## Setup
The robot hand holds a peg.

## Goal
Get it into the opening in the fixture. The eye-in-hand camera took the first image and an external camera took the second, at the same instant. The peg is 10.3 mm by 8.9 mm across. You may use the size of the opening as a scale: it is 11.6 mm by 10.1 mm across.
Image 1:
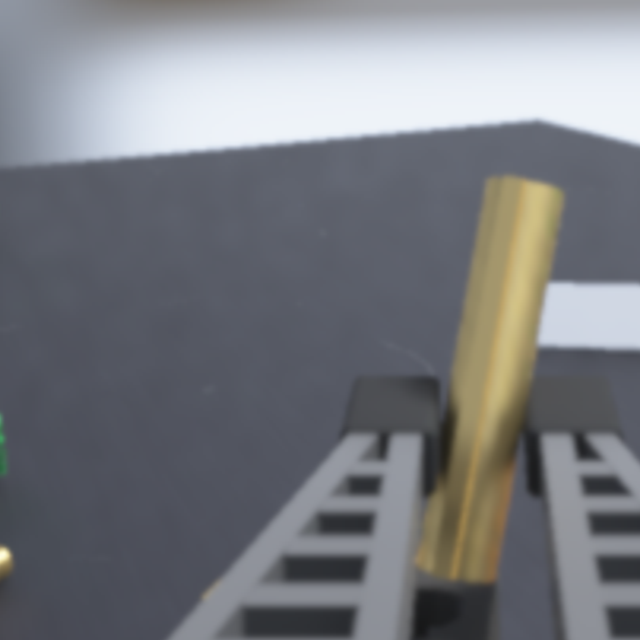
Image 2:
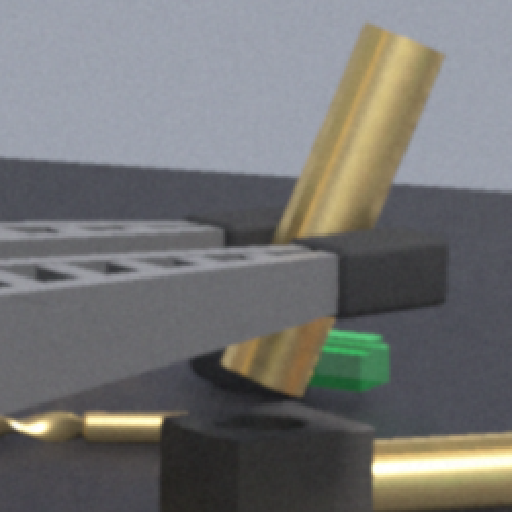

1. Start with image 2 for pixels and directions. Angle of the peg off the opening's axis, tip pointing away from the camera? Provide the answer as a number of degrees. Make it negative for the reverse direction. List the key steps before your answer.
If it were straight, the peg would be seen about 79° from end-on
It's seen about 82° from end-on
Its tail end leans 82 - 79 = 3° further from the camera, so its tip points nearer to the camera
So: -3

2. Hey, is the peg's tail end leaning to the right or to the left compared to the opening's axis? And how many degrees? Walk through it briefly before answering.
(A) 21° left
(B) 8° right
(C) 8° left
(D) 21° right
Tip at [267, 380]
30 mm back along its center line: [366, 145]
If it were straight, that would be at [273, 126]
The difference has a component of 94.0 px to the right
At about 8.6 px/mm, that's 94.0 / 8.6 = 10.9 mm
Its tail end leans asin(10.9 / 30) = 21° that way, so its tip points to the left
So: D

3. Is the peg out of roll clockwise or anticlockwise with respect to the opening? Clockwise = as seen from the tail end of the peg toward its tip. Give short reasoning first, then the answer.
Across its tip, its midline runs from [230, 367] to [304, 393]
Matched to the opening, that would run from [234, 370] to [300, 390]
So it's rolled about 11° clockwise
So: clockwise

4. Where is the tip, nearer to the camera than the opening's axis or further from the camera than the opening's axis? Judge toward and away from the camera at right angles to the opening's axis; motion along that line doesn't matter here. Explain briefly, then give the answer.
Image 2: tip at [267, 380], opening at [266, 420]
Image 1: tip at [455, 571], opening at [418, 606]
Let g be the gap along the axis, d the offset away from image 2's camera, and s the offset to the right in image 2
s ≈ 0.0 mm
In image 2 it looks 4.7 mm out along the axis: 0.98 g + 0.2 d = 4.7
In image 1 it looks 4.3 mm across the axis (right is positive): -0.72 d + 0.69 s = 4.3
Solving: g = 6.0 mm, d = -6.0 mm
So: nearer
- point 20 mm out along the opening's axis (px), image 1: [411, 439]
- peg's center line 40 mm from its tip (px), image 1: [520, 213]
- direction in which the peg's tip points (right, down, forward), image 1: [-0.18, 0.98, -0.10]
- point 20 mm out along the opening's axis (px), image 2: [270, 256]
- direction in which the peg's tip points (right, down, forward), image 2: [-0.38, 0.92, 0.06]
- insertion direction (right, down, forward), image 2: [-0.02, 1.00, 0.08]
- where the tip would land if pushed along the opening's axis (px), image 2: [266, 431]
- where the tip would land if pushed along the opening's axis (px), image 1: [457, 622]
